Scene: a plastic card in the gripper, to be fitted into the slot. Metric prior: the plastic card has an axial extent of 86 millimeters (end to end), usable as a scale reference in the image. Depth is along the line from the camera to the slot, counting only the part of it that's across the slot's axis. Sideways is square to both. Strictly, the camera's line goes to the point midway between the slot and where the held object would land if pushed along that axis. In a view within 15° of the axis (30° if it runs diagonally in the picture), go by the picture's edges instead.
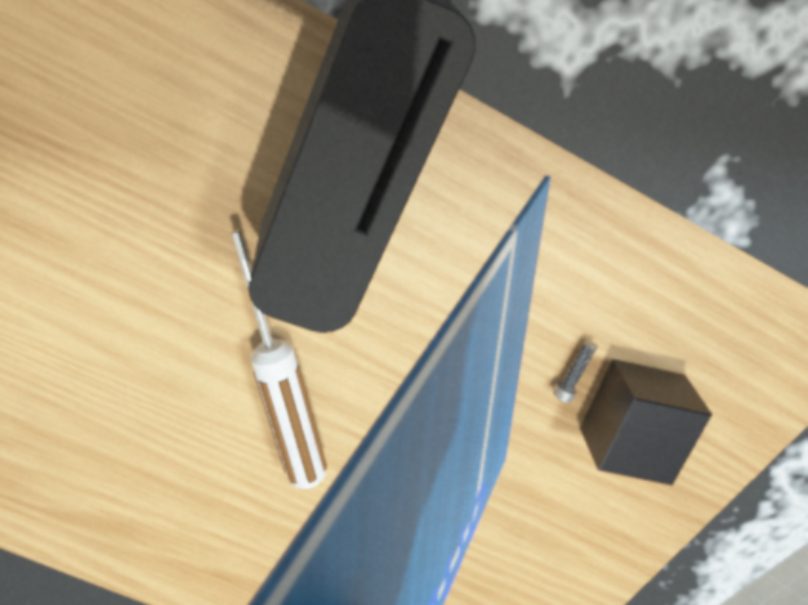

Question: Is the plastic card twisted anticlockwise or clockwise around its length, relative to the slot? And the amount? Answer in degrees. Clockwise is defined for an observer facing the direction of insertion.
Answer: 19° anticlockwise

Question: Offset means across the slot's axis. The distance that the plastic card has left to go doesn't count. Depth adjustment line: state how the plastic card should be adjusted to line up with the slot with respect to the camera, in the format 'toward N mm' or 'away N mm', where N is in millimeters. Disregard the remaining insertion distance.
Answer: toward 7.3 mm

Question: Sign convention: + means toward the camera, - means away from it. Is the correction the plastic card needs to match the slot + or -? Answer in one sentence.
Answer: The correction is +.
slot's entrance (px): (401, 141)
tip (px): (524, 329)
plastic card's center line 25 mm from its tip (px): (480, 415)
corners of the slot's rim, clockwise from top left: (440, 38), (451, 42), (366, 234), (356, 230)
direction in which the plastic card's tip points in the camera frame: [0.44, -0.39, 0.80]
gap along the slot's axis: 90.1 mm
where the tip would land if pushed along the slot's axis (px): (451, 151)
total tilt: 26°
